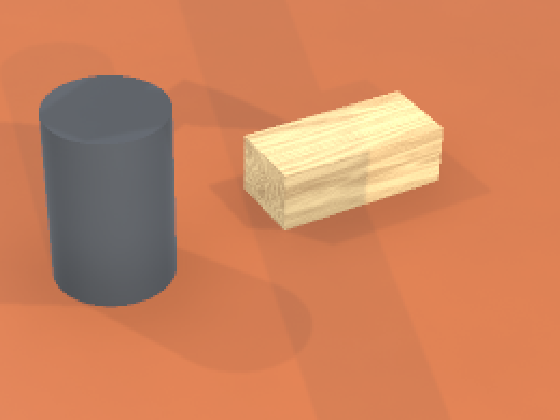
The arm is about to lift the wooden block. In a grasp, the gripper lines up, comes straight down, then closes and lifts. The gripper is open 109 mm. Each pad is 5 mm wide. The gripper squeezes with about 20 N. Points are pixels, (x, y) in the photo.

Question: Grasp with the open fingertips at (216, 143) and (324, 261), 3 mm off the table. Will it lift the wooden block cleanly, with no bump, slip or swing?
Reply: Yes.
